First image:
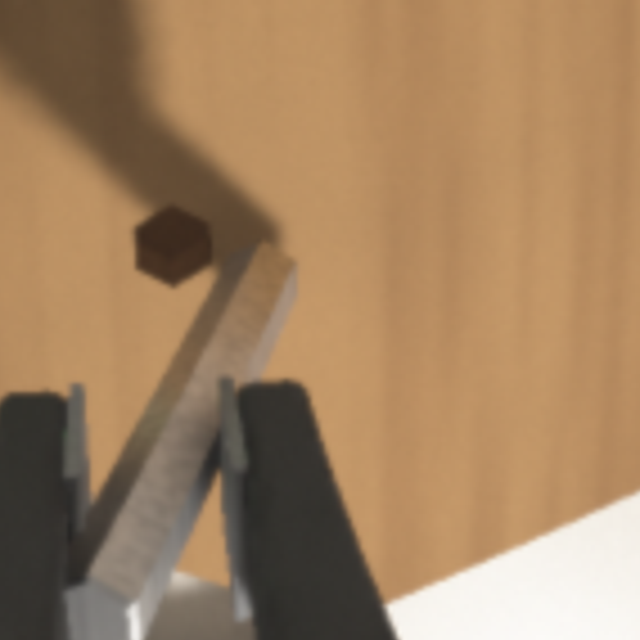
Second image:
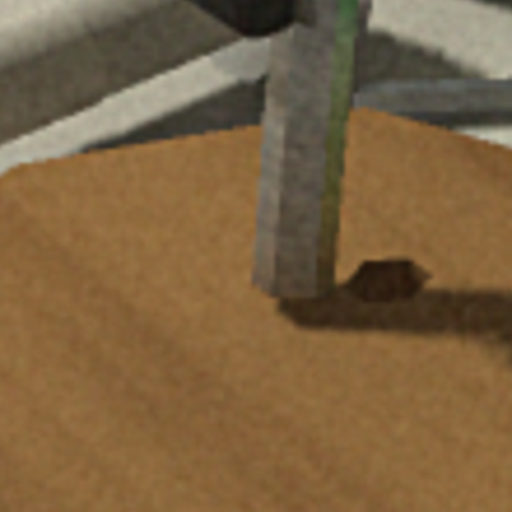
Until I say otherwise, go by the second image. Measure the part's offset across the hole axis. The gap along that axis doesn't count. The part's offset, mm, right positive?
-9.1 mm
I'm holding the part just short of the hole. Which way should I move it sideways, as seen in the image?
Right.
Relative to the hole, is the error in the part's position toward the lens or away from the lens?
Toward the lens
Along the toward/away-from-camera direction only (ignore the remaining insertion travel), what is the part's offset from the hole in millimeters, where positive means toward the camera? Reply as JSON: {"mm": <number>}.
{"mm": 1.6}
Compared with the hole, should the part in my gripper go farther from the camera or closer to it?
It should go farther from the camera.
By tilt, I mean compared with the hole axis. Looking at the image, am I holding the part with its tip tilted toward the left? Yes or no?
Yes
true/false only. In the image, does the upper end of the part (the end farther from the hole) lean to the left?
false
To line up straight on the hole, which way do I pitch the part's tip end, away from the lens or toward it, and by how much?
Away from the lens, 16.8°
